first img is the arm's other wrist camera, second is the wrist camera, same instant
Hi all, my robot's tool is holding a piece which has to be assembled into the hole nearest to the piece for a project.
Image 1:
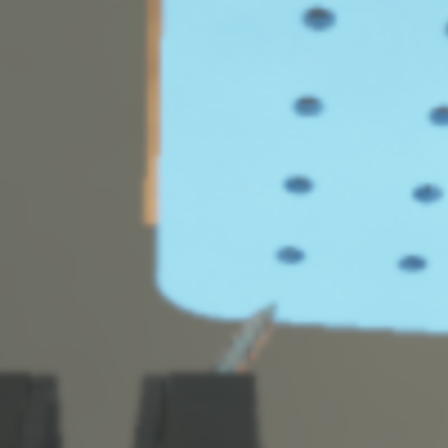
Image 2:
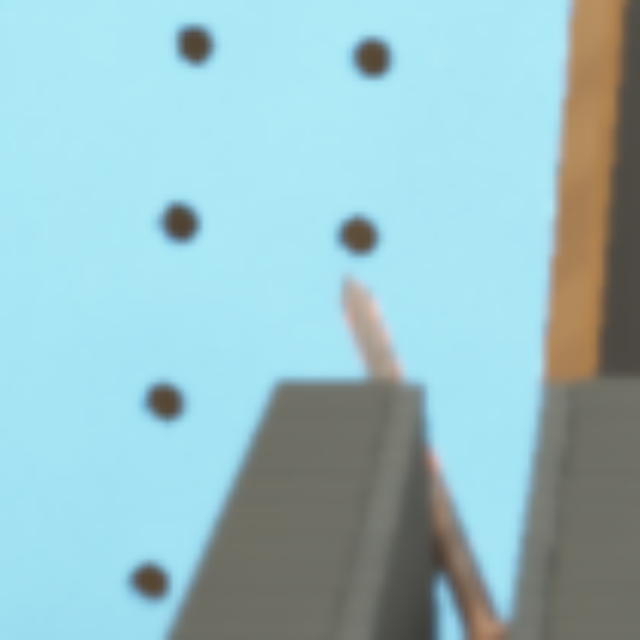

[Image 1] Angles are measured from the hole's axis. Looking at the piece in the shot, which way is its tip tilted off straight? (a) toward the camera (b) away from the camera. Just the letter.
b

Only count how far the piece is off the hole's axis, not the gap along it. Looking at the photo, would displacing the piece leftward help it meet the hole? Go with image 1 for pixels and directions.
No

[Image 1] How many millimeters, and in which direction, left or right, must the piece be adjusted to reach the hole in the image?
1.9 mm, right

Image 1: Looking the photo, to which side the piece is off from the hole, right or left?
Left

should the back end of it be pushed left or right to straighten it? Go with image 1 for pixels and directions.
right

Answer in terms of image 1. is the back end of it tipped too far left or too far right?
left
